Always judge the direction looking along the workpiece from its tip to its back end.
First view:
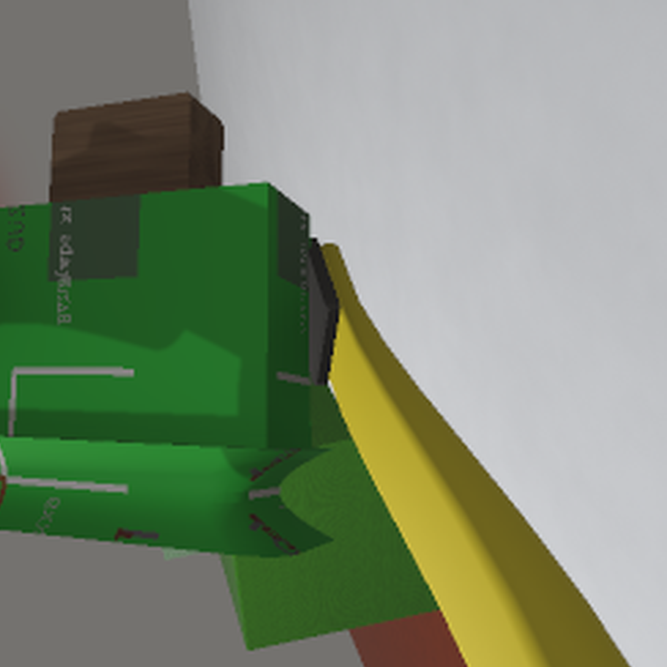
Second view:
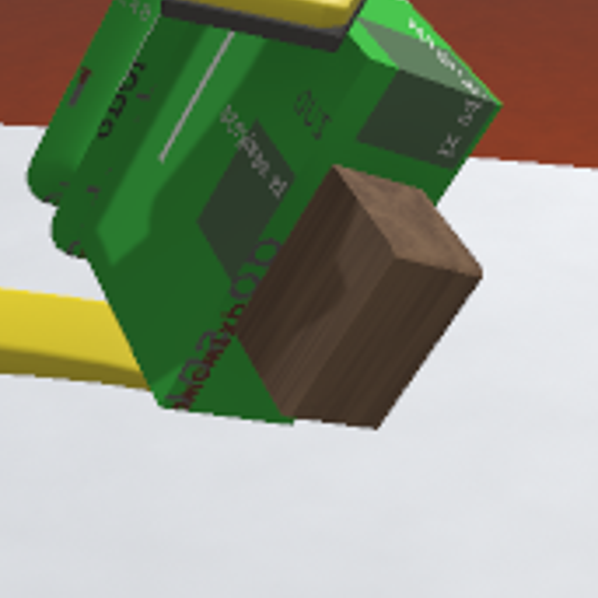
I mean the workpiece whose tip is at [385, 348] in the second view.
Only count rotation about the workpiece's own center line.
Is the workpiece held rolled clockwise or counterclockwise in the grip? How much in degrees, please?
27 deg clockwise
